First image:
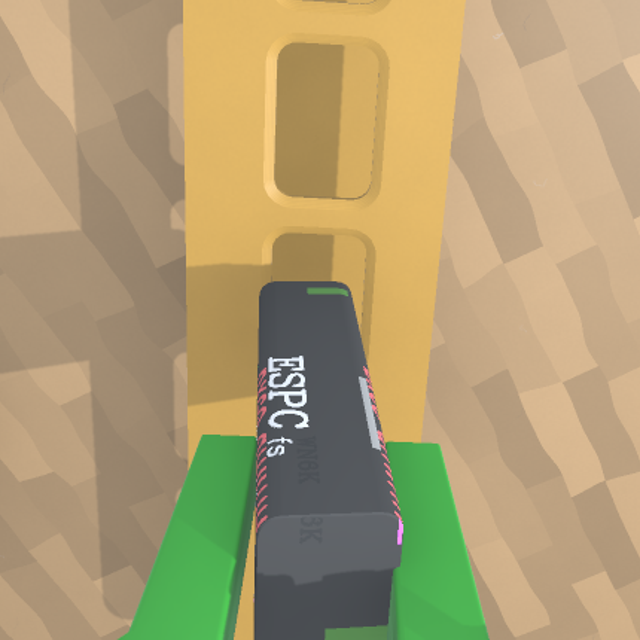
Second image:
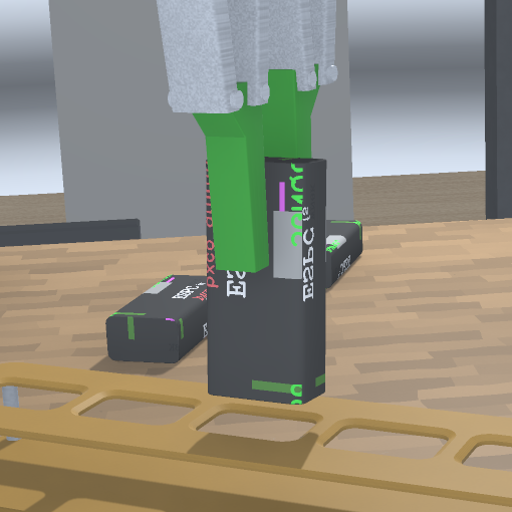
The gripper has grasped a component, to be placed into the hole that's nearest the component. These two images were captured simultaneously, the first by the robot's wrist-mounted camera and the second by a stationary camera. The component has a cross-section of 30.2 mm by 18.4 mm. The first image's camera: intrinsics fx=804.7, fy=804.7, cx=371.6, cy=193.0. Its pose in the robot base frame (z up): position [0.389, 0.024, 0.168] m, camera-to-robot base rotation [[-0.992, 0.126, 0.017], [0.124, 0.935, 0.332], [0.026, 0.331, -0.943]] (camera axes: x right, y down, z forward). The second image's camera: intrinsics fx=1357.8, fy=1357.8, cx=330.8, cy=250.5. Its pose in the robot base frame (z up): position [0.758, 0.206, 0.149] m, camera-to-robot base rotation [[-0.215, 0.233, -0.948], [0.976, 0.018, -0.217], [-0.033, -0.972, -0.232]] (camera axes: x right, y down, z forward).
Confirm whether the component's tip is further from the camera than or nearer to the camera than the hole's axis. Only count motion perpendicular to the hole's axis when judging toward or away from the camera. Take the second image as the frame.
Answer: nearer
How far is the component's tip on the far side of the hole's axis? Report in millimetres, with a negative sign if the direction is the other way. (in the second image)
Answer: -4.1
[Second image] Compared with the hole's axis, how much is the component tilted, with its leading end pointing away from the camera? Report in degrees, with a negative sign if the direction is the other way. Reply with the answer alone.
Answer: -5
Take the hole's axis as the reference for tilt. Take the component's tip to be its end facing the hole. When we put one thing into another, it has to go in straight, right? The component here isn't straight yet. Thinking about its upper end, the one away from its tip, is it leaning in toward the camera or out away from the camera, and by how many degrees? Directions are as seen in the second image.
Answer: Out away from the camera, 5 degrees.
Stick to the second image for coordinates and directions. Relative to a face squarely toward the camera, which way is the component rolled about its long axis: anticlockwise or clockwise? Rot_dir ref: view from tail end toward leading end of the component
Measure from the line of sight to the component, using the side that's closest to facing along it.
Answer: clockwise
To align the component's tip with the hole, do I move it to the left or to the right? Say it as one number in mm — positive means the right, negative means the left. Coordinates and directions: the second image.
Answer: -3.3
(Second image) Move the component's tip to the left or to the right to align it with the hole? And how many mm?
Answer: 3.3 mm left
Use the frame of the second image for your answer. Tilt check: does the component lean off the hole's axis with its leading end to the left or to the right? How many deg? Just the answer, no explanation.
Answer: 3° left
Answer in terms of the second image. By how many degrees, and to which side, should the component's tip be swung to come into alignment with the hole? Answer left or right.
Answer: 3 degrees, right
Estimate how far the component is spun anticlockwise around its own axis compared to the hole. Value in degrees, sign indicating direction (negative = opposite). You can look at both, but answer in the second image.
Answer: 0
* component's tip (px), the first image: (303,347)
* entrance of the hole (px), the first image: (316,304)
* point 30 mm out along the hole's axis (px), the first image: (310,381)
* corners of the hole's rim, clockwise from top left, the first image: (271,233), (367,238), (358,370), (268,367)
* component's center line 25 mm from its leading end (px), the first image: (309,420)
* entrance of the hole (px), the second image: (256,421)
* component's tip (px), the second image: (266,392)
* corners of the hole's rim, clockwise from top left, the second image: (190,427), (223,404), (321,416), (291,440)
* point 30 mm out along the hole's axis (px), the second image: (251,320)
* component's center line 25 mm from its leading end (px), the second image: (266,305)
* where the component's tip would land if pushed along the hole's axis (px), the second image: (268,426)
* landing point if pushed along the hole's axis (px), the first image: (305,324)
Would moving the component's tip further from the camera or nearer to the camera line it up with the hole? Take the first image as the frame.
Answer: nearer
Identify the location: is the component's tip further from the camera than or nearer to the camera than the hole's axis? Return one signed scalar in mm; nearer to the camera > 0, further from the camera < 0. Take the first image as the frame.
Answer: -4.9
